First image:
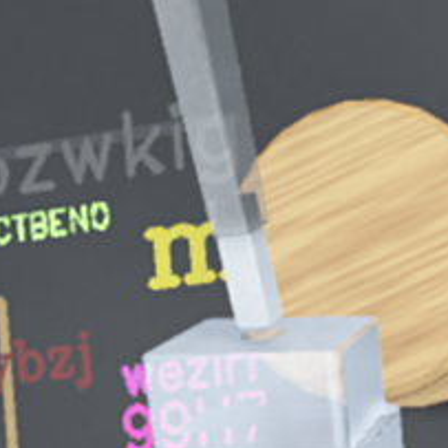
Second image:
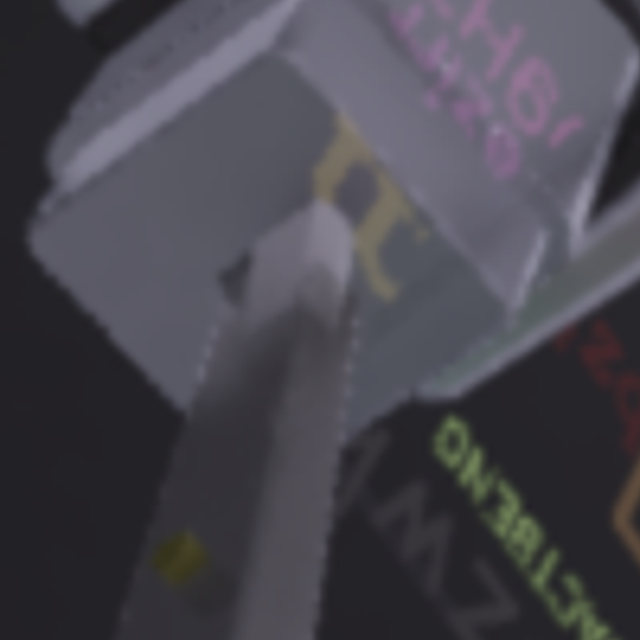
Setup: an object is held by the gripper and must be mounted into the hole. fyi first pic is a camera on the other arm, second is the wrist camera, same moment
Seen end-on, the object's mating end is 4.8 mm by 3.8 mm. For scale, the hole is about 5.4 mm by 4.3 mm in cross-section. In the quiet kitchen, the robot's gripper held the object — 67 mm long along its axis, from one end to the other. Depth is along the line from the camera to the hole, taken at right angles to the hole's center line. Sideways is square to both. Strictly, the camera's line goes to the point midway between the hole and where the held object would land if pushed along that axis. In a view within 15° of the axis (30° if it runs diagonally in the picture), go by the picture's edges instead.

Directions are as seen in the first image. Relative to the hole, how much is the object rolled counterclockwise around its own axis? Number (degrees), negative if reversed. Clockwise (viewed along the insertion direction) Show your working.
Across its leading end, its midline runs from (244, 323) to (281, 319)
Matched to the hole, that would run from (243, 323) to (282, 319)
So it's rolled about 2° clockwise
So: -2
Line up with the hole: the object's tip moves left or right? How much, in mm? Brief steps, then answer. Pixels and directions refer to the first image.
Leading end at (263, 321), hole at (267, 334)
Gap along the axis ≈ 2.1 mm
Pushed straight in, it lands at (265, 342)
Its miss has a component of 2.7 px left
Scale that way ≈ 10.51 px/mm
Offset = 2.7 / 10.51 = 0.3 mm
So: right, 0.3 mm
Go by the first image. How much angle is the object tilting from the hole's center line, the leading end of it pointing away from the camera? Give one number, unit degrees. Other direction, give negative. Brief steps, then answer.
If it were straight, the object would be seen about 80° from end-on
It's seen about 78° from end-on
Its rear end leans 80 - 78 = 2° towards the camera, so its leading end points away from the camera
So: 2
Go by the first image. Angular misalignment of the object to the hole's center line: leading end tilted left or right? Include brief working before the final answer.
Leading end at (263, 321)
20 mm back along its center line: (215, 112)
If it were straight, that would be at (239, 109)
The difference has a component of 24.0 px left
At about 11.37 px/mm, that's 24.0 / 11.37 = 2.1 mm
Its rear end leans asin(2.1 / 20) = 6° that way, so its leading end points right
So: right
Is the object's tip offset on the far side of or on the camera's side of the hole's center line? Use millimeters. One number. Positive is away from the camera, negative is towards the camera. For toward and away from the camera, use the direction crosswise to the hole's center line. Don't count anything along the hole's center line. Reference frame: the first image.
-4.1
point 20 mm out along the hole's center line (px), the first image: (244, 130)
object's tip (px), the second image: (306, 238)
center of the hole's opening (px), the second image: (269, 277)
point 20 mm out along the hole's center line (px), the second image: (175, 452)
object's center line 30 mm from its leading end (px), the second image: (237, 530)
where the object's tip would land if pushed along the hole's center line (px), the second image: (314, 221)
